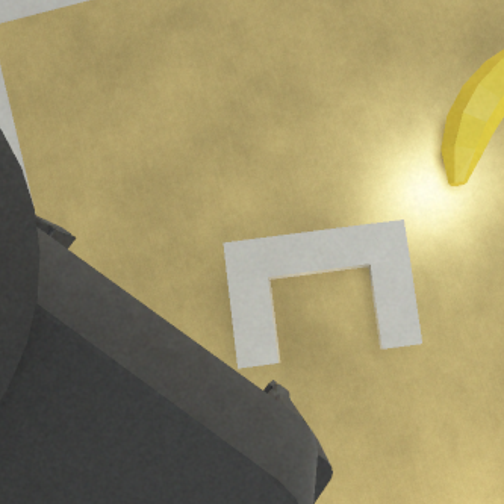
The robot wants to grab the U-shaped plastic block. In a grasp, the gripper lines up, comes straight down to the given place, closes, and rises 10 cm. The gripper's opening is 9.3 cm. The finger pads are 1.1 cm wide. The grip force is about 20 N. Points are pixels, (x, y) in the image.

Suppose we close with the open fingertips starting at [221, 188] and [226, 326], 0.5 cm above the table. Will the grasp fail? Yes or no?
Yes
